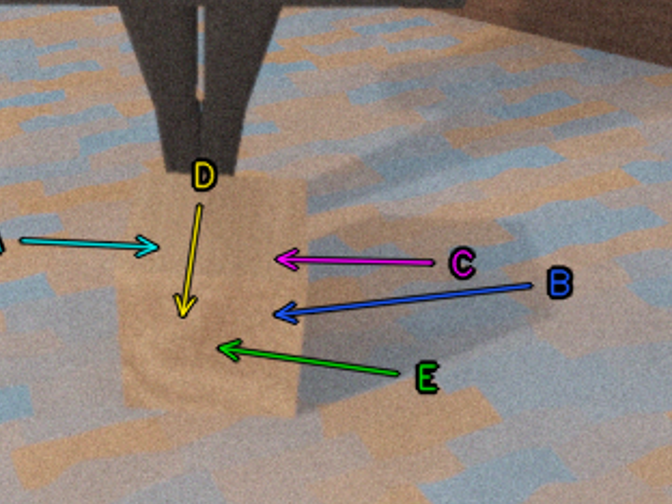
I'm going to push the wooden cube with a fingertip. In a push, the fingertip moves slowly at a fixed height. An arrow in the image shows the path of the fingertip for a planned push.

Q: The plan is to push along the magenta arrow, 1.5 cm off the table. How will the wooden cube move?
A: It slides, and turns counterclockwise by about 20° (seen from above).
